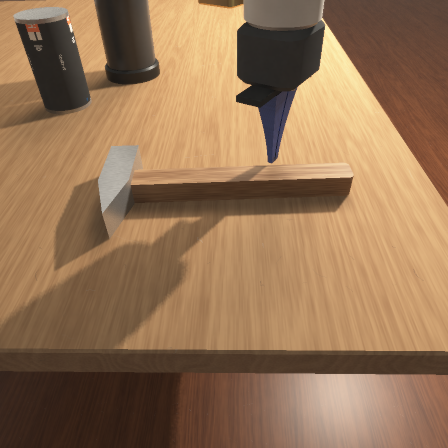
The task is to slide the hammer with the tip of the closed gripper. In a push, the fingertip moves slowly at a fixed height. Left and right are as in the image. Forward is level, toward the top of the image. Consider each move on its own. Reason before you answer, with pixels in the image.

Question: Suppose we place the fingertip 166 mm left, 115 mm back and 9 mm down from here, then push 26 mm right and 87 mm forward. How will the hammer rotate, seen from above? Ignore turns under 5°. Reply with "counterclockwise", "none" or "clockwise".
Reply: Center of mass: [133, 181]
Path: [88, 246] to [137, 186]
Looking along the push, its line passes 4 mm right of the center of mass.
The fingertip meets that side 55° from head-on, so it slides along it, and the force ends up right of the center of mass.
That turns it counterclockwise.
Answer: counterclockwise

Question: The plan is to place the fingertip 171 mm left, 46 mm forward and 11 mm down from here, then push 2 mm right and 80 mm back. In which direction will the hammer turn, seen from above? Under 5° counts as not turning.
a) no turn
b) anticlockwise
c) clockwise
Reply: Center of mass: [133, 181]
Path: [121, 150] to [107, 191]
Looking along the push, its line passes 26 mm right of the center of mass.
Pushing on the right turns it counterclockwise.
Answer: b

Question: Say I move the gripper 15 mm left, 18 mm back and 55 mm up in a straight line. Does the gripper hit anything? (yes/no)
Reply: Path of the gripper's tip: [272, 160] to [261, 120]
Height above the table: 20 mm to 75 mm
Nothing is in the way.
Answer: no

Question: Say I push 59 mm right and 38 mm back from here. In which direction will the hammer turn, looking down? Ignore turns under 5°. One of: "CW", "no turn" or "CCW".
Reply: Center of mass: [133, 181]
Path: [272, 160] to [336, 180]
Looking along the push, its line passes 100 mm left of the center of mass.
Pushing on the left turns it clockwise.
Answer: CW

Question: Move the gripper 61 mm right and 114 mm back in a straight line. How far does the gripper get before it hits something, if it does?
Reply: Path of the gripper's tip: [272, 160] to [360, 233]
Height above the table: 20 mm to 20 mm
After 6 mm, a finger hits the hammer at [275, 165].
Answer: About 6 mm

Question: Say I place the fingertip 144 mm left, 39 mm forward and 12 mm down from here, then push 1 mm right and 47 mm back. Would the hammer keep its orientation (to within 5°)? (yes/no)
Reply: Center of mass: [133, 181]
Path: [143, 154] to [137, 177]
Looking along the push, its line passes 1 mm left of the center of mass.
That leaves almost no lever to turn it.
Answer: yes
